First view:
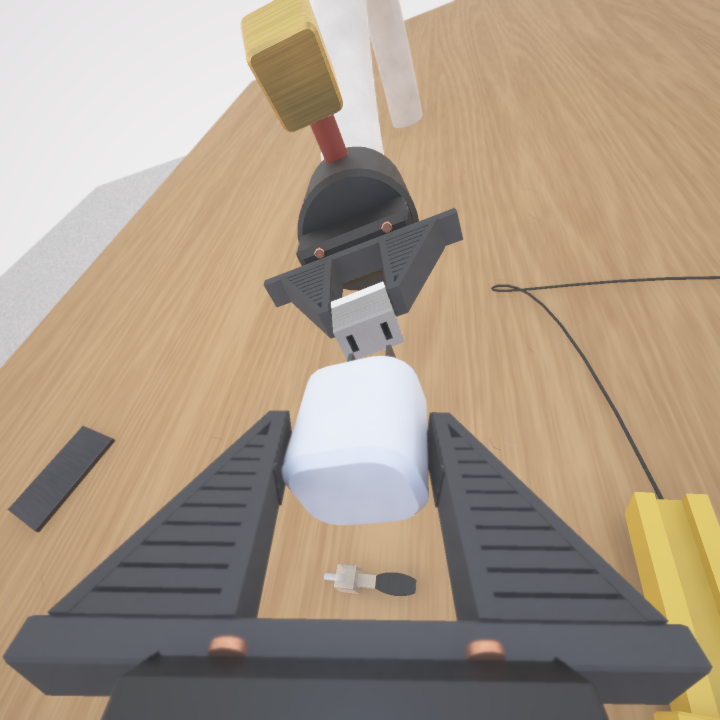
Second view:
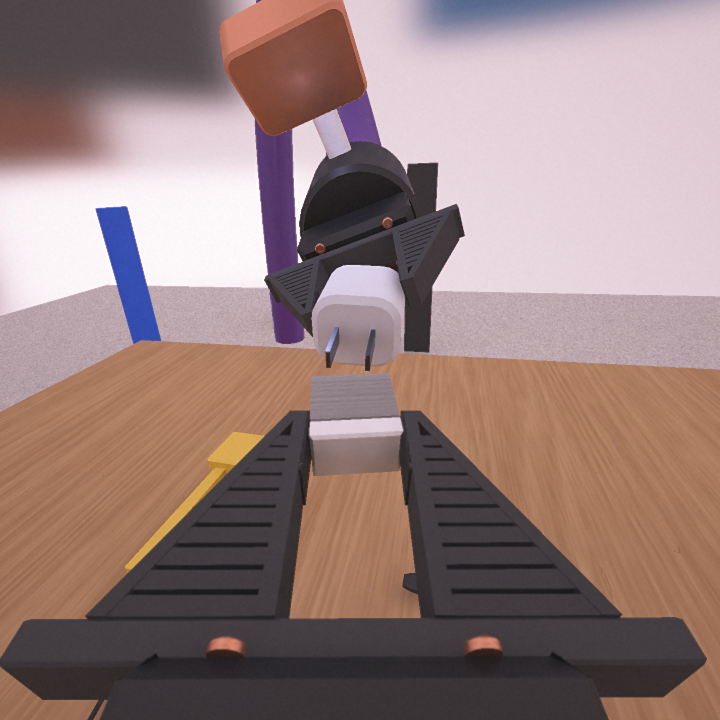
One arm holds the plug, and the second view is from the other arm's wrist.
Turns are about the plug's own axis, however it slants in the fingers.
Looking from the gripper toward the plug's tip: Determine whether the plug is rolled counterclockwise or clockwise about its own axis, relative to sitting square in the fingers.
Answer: Counterclockwise
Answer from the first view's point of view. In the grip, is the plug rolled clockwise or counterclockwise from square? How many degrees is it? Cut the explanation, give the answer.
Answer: Counterclockwise, 21°
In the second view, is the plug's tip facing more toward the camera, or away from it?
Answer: Toward
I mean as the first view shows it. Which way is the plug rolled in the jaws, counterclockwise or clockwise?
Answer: Counterclockwise
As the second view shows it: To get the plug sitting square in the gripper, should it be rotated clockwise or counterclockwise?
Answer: Counterclockwise
